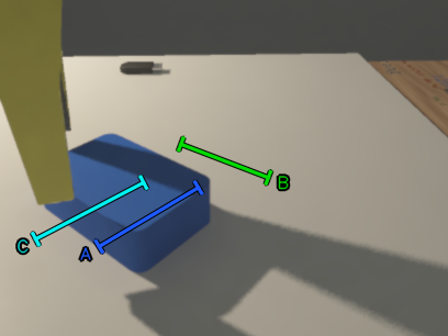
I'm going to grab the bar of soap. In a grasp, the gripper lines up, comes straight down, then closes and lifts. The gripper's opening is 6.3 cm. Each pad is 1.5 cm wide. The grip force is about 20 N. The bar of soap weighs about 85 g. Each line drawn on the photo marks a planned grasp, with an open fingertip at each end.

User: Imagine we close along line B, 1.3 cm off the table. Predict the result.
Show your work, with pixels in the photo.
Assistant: Open fingertips: (180, 144) and (268, 177)
Way in: clear.
Between the pads: nothing. They close 2.3 cm to the side of it.
Answer: The fingers miss it, and close on air.
